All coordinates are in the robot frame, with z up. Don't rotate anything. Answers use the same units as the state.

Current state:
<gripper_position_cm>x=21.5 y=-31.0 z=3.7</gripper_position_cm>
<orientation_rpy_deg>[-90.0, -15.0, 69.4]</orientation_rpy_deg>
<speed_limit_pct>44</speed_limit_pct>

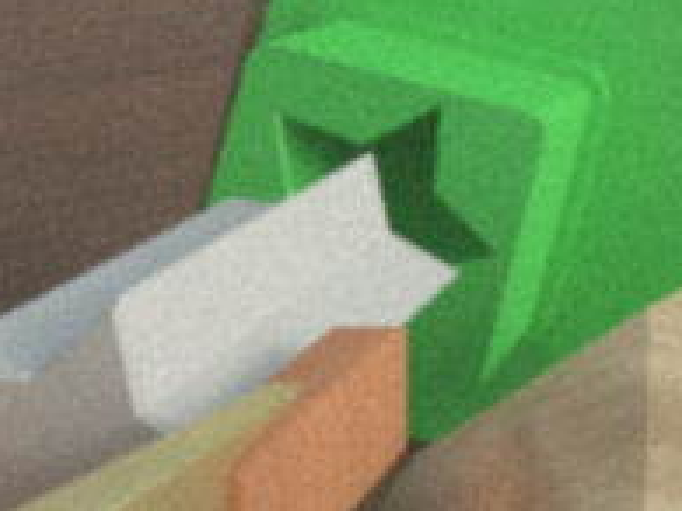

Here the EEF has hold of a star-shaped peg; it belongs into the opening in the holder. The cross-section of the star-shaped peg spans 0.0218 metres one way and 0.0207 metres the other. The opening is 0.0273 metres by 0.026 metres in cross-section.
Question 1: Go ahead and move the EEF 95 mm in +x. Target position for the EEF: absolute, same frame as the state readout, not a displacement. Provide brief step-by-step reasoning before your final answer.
Now at x=21.5 y=-31.0 z=3.7
Move by x=9.5 y=0.0 z=0.0
x: 21.5 + 9.5 = 31.0
y: -31.0 + 0.0 = -31.0
z: 3.7 + 0.0 = 3.7
Final answer: x=31.0 y=-31.0 z=3.7
